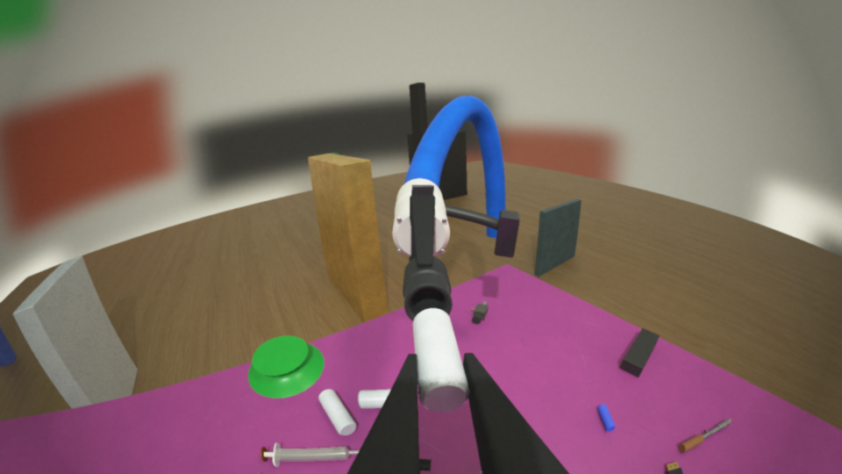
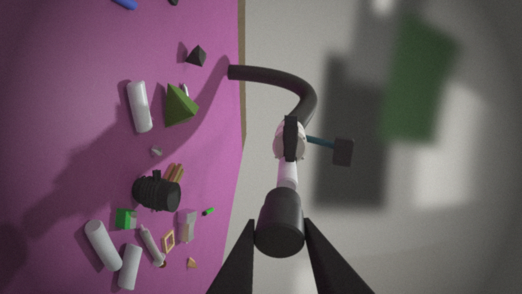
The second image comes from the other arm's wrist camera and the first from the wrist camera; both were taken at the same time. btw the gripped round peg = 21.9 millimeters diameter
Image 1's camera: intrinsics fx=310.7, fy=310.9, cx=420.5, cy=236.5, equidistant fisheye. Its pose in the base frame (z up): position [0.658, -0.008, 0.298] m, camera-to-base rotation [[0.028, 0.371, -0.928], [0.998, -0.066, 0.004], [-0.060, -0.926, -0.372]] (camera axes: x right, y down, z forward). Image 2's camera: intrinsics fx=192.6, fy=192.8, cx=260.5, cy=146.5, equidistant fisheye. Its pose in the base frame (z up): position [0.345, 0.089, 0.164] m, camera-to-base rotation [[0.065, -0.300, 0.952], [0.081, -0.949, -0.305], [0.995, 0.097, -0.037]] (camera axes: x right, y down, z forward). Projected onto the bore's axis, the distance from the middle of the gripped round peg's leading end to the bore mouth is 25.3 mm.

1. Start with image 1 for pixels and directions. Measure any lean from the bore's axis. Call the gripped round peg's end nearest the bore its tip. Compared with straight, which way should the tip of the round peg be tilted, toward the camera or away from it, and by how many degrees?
Away from the camera, 2°
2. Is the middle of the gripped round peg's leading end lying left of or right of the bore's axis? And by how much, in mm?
right, 1.0 mm
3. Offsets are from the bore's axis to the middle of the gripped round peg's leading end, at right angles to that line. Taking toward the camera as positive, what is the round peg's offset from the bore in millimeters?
3.0 mm
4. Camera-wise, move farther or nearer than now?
Farther
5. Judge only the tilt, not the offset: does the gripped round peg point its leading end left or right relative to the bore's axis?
left
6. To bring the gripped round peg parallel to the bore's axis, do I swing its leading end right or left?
right
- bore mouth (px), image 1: [428, 305]
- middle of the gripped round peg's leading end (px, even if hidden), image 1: [431, 322]
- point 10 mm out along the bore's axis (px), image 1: [429, 313]
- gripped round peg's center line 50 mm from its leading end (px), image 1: [442, 383]
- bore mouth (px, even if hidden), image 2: [282, 202]
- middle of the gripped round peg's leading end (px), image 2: [287, 187]
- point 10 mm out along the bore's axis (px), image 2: [283, 196]
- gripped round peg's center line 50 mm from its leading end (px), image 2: [287, 166]
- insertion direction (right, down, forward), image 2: [-0.15, 0.29, -0.95]
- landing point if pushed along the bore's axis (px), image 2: [286, 201]
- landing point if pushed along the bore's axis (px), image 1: [429, 301]
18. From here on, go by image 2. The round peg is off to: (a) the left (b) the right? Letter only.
b
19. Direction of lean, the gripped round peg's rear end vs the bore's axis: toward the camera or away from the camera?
toward
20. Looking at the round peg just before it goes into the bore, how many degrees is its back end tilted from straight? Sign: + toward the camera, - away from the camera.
+3°
